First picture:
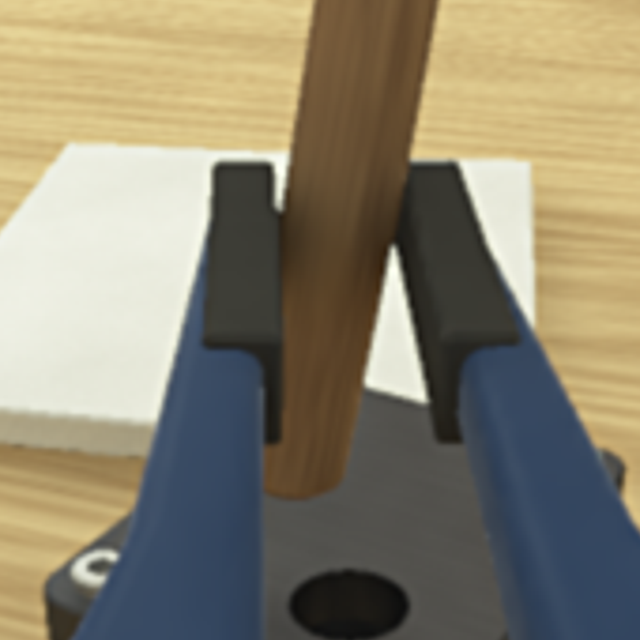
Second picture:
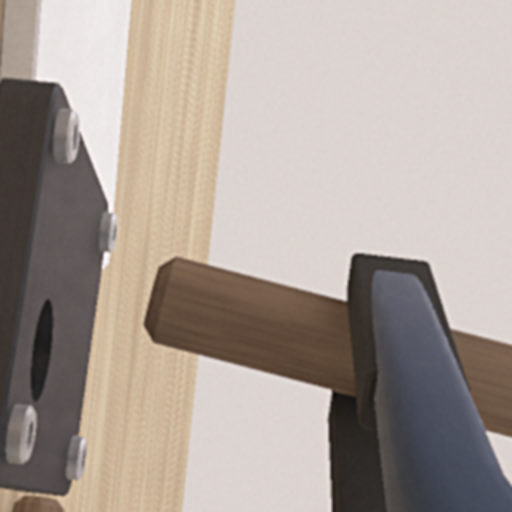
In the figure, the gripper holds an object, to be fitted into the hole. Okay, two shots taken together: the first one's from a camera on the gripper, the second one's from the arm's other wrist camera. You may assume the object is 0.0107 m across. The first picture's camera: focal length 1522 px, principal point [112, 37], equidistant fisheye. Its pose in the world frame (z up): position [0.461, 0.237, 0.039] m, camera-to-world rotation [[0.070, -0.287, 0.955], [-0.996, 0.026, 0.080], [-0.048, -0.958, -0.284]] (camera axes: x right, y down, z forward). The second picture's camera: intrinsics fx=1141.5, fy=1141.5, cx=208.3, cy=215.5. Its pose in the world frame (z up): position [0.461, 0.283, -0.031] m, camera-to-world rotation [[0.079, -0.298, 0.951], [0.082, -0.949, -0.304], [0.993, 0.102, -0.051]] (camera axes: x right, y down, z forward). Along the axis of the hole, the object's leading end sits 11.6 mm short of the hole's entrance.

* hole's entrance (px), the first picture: [349, 604]
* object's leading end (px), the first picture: [287, 479]
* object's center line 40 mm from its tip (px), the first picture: [360, 95]
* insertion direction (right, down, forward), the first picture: [0.05, 0.96, 0.28]
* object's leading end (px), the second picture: [151, 295]
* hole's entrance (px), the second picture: [42, 350]
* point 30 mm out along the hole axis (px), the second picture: [300, 378]
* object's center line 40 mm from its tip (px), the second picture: [478, 382]
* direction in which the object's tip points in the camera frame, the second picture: [-0.97, -0.25, 0.01]
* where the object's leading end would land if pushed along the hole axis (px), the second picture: [54, 285]
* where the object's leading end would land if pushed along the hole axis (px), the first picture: [287, 573]
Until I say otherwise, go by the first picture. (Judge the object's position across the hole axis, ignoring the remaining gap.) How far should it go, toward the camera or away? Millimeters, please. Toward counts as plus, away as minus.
+5.1 mm
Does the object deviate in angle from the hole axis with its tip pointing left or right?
left
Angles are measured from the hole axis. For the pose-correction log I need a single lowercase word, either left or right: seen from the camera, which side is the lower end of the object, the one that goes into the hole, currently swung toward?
left
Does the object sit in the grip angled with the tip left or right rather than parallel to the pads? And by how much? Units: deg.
left, 8°
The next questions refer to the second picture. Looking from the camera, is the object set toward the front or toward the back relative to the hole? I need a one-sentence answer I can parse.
It is set toward the back.
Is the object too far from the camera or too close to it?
Too far from the camera, by 2.6 mm.
